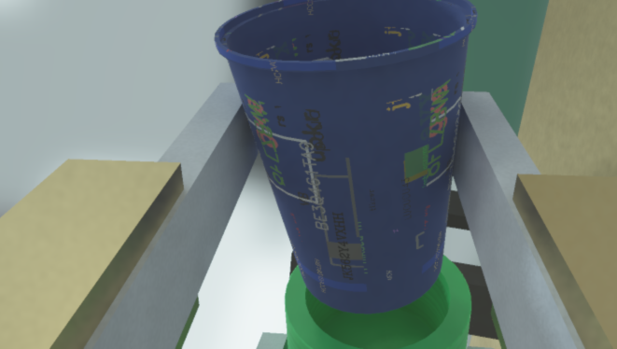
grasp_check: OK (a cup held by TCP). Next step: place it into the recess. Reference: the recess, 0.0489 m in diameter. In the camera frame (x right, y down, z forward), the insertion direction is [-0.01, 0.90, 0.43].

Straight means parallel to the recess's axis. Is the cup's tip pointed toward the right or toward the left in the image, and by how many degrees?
Toward the right, 5°
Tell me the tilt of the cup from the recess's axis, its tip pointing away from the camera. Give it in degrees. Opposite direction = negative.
2
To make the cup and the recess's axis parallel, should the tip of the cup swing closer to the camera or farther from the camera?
closer
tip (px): [371, 257]
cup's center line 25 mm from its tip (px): [364, 194]
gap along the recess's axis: 15 mm
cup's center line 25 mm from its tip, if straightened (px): [372, 192]
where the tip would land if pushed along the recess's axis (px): [370, 293]
